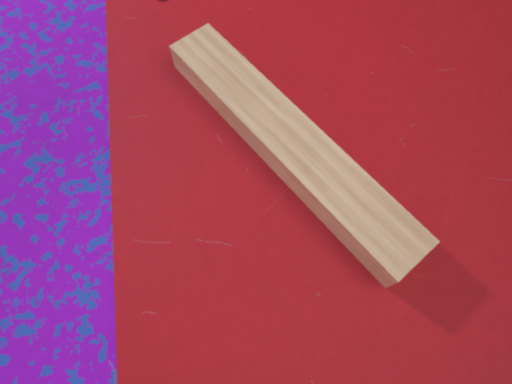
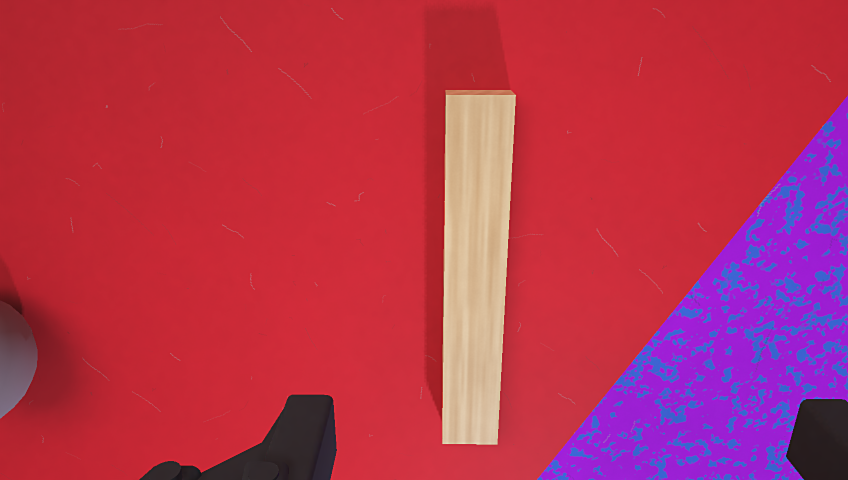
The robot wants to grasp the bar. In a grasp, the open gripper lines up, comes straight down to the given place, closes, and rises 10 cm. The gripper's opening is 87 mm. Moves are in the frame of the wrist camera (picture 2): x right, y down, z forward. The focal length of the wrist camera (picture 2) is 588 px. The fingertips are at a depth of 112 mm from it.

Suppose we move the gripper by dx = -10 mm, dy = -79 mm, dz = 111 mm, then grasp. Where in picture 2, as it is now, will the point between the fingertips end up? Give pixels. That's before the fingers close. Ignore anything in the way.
(467, 126)

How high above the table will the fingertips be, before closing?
7 mm

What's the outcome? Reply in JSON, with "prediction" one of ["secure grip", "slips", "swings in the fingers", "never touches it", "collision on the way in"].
{"prediction": "secure grip"}

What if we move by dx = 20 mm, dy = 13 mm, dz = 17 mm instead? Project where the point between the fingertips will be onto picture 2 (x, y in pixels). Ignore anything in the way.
(635, 461)

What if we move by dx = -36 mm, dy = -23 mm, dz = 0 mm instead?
(376, 306)

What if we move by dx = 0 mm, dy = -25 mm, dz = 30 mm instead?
(533, 282)

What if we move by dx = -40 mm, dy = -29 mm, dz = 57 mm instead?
(376, 261)

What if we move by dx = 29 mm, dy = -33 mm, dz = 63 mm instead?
(607, 249)

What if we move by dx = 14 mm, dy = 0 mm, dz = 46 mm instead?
(573, 372)

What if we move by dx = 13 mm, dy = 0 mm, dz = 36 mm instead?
(580, 381)
